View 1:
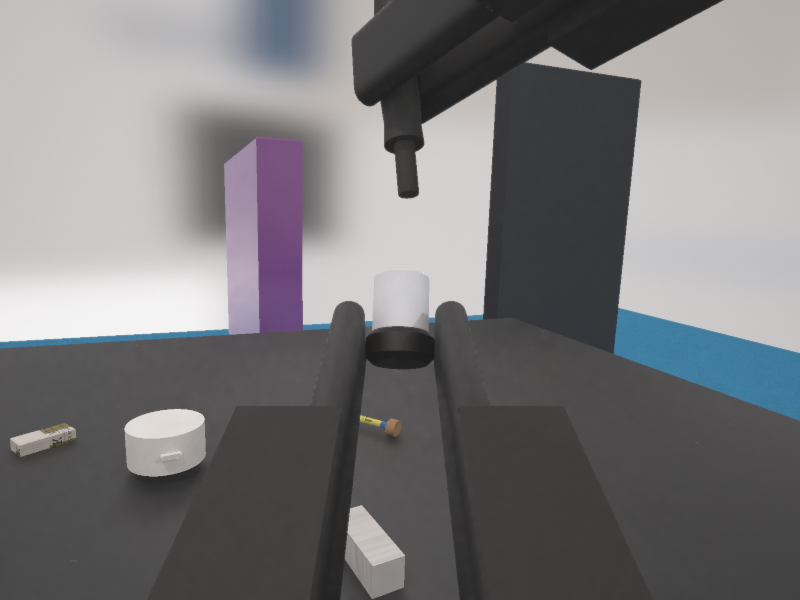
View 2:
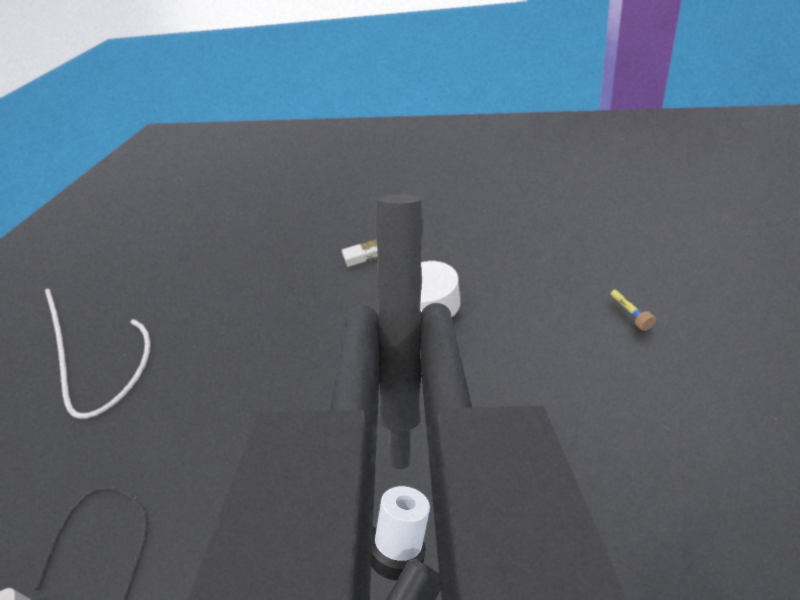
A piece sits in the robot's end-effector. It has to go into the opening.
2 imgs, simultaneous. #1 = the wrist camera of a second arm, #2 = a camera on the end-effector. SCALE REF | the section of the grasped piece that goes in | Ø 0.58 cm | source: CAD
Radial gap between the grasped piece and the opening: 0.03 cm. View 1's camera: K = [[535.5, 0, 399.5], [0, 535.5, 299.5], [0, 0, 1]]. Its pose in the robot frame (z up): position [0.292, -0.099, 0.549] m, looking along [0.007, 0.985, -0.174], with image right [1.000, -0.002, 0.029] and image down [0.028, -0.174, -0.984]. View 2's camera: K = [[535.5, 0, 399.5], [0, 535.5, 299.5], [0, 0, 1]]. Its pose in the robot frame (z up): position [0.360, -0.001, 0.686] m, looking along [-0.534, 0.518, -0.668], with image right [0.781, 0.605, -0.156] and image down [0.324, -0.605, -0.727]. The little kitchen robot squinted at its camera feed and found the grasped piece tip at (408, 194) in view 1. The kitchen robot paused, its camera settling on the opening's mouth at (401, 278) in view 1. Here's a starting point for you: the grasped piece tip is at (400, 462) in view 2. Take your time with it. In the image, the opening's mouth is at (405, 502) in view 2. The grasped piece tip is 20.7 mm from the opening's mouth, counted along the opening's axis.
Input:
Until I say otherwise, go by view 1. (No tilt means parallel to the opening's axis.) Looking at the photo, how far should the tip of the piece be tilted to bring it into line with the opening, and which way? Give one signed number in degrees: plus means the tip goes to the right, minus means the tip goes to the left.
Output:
-6°

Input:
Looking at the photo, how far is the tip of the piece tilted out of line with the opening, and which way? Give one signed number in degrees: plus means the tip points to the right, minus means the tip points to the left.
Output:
6°

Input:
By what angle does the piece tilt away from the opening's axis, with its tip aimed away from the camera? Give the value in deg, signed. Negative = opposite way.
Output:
6

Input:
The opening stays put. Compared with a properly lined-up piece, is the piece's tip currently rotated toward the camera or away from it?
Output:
The tip is rotated 6° away from the camera.

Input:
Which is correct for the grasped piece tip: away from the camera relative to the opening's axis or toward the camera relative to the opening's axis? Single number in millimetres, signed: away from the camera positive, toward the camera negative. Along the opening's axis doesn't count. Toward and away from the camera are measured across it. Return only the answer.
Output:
-9
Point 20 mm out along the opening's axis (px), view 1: (403, 212)
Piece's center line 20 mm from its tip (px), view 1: (402, 127)
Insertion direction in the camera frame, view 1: [-0.02, 0.95, -0.30]
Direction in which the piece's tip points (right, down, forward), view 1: [0.08, 0.98, -0.20]
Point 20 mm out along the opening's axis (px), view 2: (415, 449)
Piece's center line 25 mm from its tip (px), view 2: (399, 385)
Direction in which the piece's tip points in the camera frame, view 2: [0.00, 0.93, 0.37]
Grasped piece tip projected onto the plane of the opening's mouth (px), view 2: (390, 520)
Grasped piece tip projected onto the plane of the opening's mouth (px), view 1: (407, 266)

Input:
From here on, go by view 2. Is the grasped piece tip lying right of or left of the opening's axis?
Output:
Left

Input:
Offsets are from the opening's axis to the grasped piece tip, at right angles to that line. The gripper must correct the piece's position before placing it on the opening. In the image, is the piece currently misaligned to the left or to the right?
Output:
To the left
